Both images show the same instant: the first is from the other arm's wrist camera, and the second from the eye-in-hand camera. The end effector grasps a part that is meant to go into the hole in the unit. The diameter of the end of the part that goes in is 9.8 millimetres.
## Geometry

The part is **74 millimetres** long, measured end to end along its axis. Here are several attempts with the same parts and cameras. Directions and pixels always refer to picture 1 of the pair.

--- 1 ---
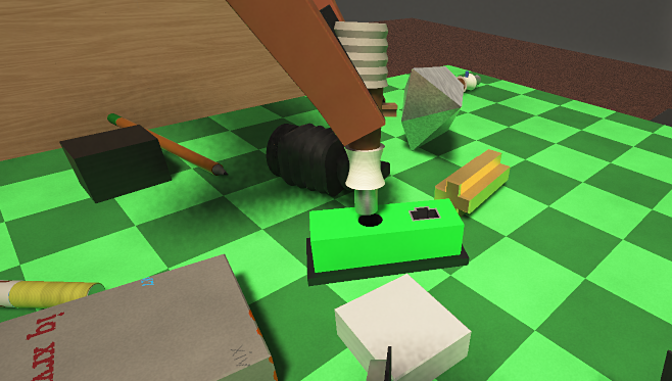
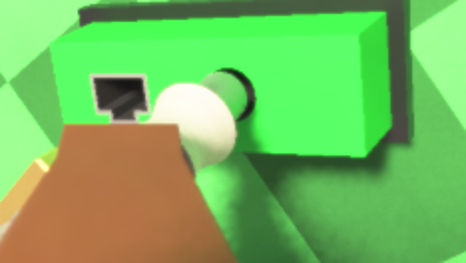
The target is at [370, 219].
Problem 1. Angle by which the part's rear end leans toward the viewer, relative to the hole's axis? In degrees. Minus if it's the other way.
-8

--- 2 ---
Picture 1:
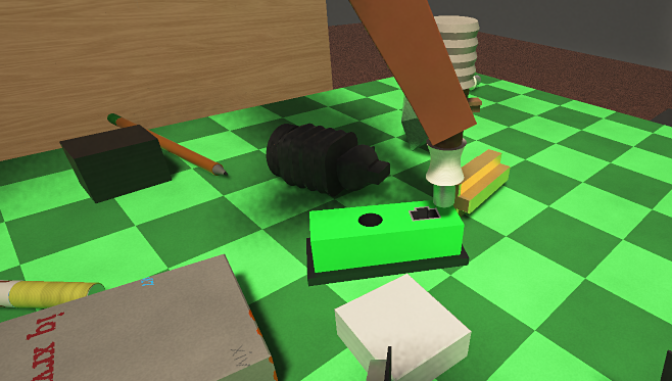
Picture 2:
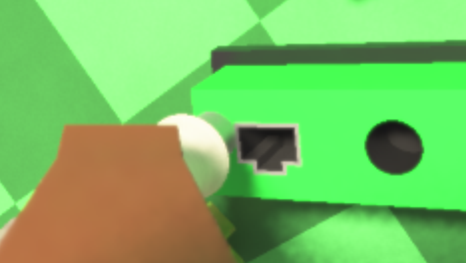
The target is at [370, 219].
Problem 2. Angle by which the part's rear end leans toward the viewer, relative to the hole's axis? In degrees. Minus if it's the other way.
1
